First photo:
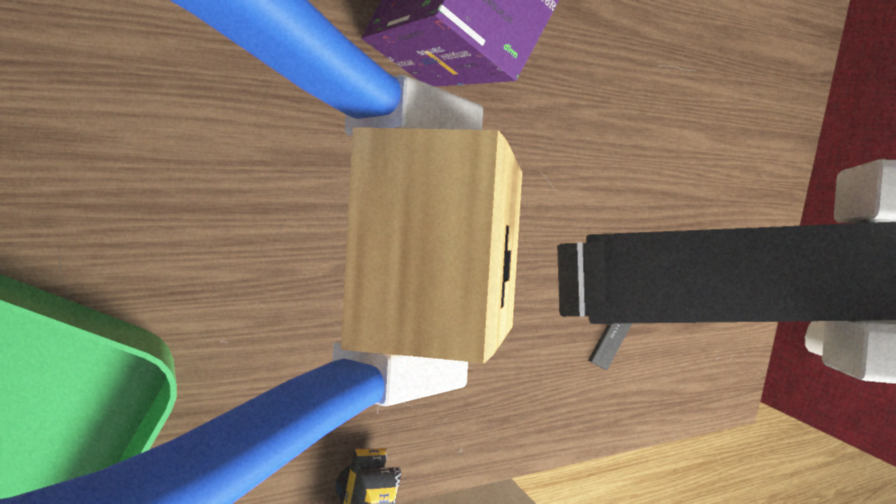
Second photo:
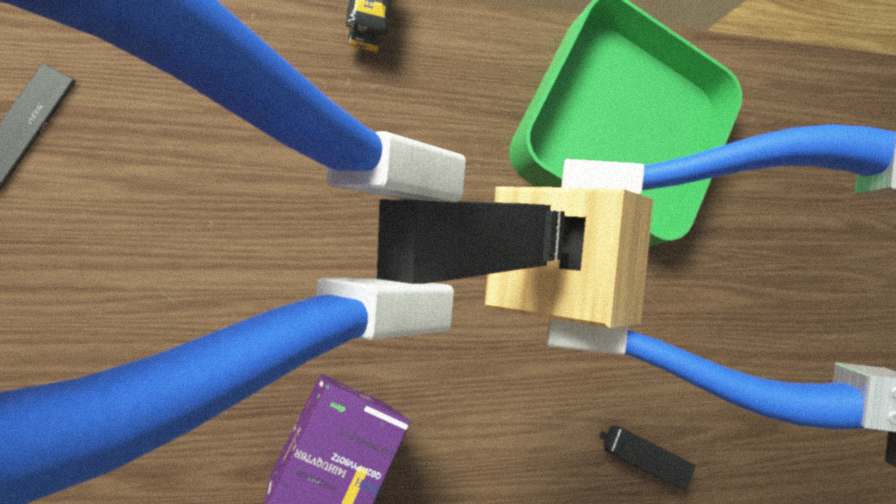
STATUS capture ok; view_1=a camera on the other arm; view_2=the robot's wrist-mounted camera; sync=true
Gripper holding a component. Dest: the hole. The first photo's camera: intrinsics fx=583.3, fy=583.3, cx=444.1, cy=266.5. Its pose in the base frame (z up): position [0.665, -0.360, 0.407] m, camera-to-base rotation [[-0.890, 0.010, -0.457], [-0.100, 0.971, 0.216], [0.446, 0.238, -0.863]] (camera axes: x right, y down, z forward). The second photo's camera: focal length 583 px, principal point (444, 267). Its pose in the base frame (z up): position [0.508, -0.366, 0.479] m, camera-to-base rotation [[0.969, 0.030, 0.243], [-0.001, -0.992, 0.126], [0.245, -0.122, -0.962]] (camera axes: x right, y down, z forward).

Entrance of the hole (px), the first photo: (507, 266)
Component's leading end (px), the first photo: (558, 279)
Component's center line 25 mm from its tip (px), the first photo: (678, 276)
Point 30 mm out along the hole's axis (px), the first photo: (647, 275)
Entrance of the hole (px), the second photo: (558, 242)
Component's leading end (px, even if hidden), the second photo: (542, 233)
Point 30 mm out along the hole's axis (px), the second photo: (513, 236)
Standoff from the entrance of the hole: 11.5 mm
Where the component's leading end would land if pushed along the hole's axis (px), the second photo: (558, 235)
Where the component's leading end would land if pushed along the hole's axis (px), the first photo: (506, 275)
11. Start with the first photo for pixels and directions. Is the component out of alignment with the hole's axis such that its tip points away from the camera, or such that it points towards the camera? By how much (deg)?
0 degrees
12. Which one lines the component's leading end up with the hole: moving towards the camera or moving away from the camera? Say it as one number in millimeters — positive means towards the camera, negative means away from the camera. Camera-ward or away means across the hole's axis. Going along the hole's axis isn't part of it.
0.2
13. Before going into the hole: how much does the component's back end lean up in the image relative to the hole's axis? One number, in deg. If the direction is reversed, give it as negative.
6
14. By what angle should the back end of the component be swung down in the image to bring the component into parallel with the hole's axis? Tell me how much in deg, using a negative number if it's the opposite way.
6
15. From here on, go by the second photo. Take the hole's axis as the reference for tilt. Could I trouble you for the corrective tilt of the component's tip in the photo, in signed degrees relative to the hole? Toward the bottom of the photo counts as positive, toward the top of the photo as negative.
+6°
